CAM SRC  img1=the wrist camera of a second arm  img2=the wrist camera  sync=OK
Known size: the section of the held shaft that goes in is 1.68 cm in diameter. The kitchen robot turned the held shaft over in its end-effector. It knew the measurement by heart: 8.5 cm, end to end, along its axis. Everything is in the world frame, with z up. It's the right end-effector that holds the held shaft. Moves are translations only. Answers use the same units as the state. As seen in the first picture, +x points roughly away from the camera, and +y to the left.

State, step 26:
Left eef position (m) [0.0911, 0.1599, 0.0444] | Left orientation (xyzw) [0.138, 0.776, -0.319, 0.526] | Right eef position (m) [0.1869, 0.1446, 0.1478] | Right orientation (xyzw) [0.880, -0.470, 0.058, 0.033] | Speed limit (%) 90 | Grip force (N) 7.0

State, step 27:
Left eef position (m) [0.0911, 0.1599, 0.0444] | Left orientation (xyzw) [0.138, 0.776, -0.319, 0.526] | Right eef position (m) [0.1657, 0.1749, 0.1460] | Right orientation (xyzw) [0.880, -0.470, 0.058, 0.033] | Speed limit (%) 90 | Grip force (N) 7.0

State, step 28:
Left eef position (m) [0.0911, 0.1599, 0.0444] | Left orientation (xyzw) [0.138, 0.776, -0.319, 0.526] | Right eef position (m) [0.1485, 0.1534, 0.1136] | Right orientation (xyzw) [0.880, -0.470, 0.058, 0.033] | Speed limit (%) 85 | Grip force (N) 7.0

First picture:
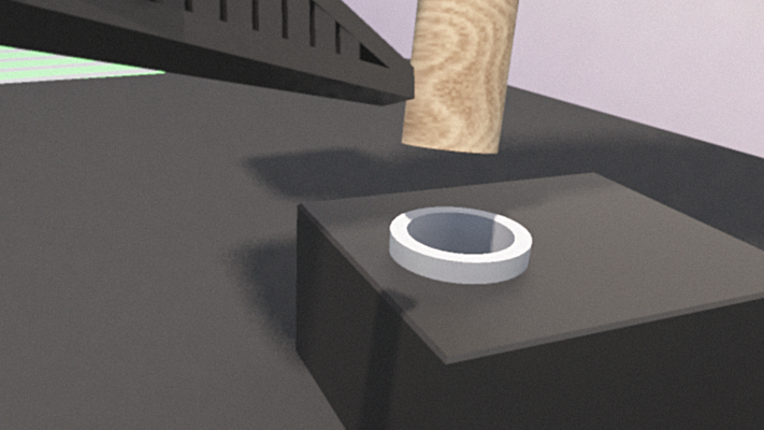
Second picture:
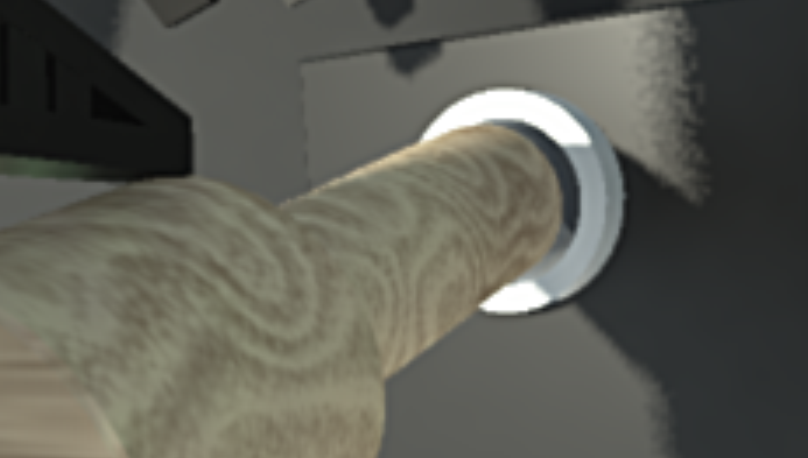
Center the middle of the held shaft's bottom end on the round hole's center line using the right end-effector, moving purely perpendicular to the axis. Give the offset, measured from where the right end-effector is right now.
[-0.0044, -0.0036, 0.0000]

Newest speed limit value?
85%
